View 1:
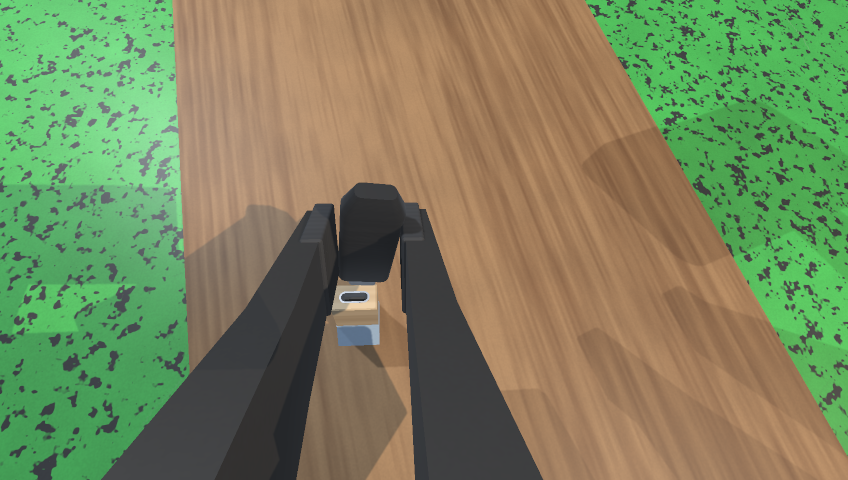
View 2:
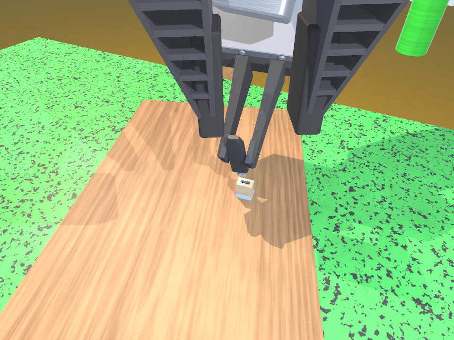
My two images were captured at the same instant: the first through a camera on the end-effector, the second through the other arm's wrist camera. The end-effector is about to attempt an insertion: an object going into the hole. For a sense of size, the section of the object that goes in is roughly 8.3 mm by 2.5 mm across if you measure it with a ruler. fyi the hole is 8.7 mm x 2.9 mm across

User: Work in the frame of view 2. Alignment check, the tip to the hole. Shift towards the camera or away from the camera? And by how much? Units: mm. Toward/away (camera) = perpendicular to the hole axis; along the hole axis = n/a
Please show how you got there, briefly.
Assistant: View 2: tip at (241, 175), hole at (245, 182)
View 1: tip at (362, 281), hole at (354, 297)
Let g be the gap along the axis, d the offset away from view 2's camera, and s the offset to the right in view 2
s ≈ -3.4 mm
In view 2 it looks 6.0 mm out along the axis: 0.61 g + 0.79 d + 0.01 s = 6.0
In view 1 it looks 3.9 mm out along the axis: 0.4 g - 0.91 d - 0.04 s = 3.9
Solving: g = 9.7 mm, d = 0.1 mm
=> Towards, 0.1 mm

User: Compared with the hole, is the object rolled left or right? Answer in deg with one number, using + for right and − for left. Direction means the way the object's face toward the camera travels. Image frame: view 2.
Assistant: 0

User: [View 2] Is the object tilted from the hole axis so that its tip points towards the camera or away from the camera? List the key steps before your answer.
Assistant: Tip at (241, 175)
30 mm back along its center line: (236, 151)
If it were straight, that would be at (241, 152)
The difference has a component of 1.2 px away from the camera
At about 0.89 px/mm, that's 1.2 / 0.89 = 1.3 mm
Its rear end leans asin(1.3 / 30) = 2° that way, so its tip points towards the camera
=> Towards
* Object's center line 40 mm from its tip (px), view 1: (373, 206)
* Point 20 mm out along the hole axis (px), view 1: (347, 269)
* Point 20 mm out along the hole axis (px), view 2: (245, 168)
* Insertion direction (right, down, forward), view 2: [0.04, 0.64, 0.77]
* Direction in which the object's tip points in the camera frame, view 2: [0.17, 0.67, 0.73]
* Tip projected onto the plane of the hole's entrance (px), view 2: (241, 181)
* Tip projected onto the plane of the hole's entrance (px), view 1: (364, 294)

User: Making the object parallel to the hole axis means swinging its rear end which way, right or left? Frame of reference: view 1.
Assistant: Left
